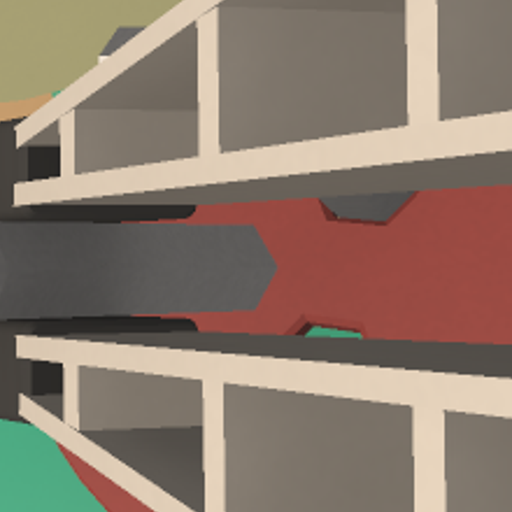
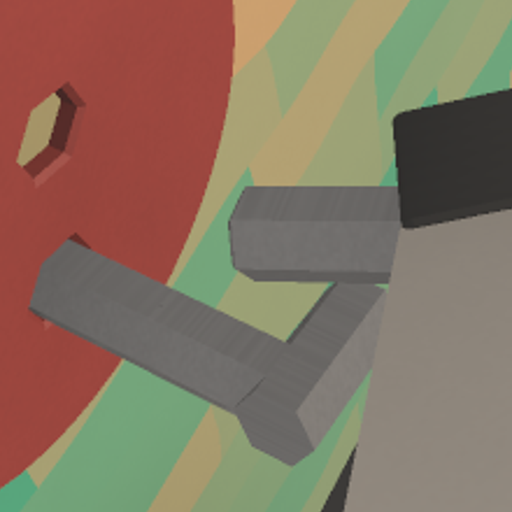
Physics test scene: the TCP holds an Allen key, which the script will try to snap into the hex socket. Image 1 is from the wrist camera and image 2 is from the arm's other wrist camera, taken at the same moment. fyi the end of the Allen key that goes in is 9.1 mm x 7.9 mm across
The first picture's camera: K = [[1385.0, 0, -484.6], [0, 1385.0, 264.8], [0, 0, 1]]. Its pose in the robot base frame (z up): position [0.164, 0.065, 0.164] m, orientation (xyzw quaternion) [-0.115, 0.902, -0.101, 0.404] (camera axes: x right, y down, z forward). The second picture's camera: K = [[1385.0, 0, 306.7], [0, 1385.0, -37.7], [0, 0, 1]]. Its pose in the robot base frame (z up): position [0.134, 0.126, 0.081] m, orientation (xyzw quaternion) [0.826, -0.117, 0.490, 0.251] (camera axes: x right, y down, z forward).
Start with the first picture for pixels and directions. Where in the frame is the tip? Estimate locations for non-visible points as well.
[234, 267]
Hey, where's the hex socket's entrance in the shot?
[321, 362]
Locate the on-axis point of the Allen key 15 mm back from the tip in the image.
[128, 269]
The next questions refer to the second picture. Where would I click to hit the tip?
[245, 233]
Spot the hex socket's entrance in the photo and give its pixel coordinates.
[52, 135]
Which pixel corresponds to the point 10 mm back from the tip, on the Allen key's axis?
[343, 234]
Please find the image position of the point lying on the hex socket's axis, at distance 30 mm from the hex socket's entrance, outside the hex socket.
[318, 252]
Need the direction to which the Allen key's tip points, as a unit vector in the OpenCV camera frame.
[-0.92, 0.07, 0.38]
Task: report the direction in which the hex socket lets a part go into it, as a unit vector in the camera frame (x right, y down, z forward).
[-0.87, -0.30, 0.39]
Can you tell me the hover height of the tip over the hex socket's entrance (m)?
0.0212
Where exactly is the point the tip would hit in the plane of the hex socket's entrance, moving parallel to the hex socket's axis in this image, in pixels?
[66, 154]
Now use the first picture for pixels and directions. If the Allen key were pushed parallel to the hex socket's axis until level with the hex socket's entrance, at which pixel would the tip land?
[309, 324]
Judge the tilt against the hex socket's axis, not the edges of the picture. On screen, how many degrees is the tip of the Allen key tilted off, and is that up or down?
11°, up
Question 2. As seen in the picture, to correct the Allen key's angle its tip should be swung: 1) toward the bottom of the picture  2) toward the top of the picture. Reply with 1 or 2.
1
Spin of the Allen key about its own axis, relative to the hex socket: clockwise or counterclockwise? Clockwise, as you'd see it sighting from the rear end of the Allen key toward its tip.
counterclockwise
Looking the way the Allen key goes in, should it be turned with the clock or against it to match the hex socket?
With it
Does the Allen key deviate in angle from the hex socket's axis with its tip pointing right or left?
right
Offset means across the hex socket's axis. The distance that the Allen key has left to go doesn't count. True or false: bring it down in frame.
True
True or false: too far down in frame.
False
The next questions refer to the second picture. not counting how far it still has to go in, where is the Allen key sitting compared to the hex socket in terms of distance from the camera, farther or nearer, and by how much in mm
farther, 4.1 mm
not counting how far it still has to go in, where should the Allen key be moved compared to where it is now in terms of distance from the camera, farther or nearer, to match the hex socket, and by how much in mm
nearer, 4.1 mm
